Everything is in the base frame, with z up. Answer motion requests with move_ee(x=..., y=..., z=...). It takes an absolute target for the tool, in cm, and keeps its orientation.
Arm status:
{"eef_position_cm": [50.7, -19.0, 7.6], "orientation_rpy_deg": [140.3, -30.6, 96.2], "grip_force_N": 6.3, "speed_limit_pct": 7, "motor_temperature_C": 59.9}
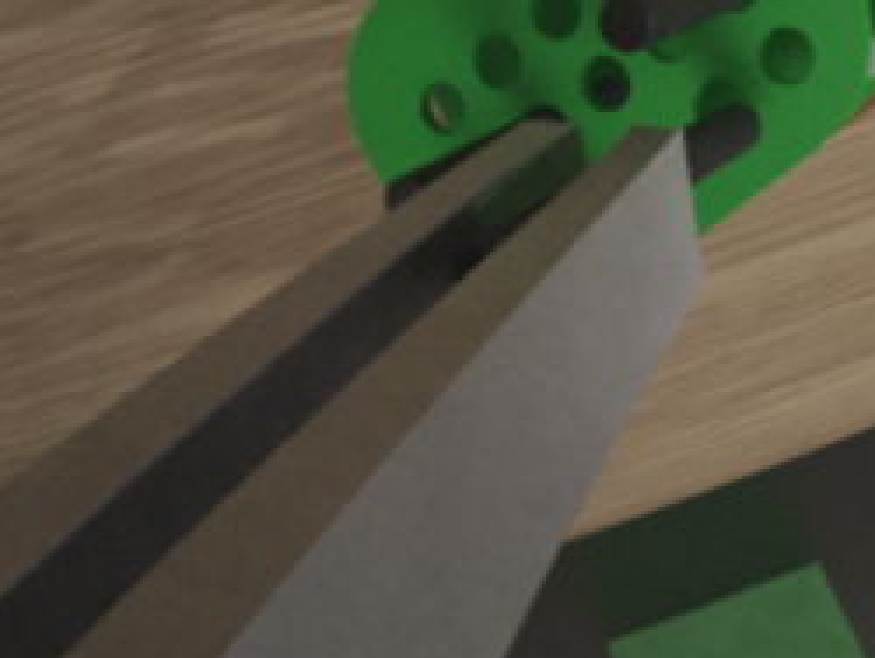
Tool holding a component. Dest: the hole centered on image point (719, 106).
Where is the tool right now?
[50.7, -19.0, 7.6]
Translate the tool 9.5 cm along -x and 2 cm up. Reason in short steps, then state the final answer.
Now at [50.7, -19.0, 7.6]
Move by [-9.5, 0.0, 2.0]
x: 50.7 - 9.5 = 41.2
y: -19.0 + 0.0 = -19.0
z: 7.6 + 2.0 = 9.6
Answer: move_ee(x=41.2, y=-19.0, z=9.6)
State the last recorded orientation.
[140.3, -30.6, 96.2]
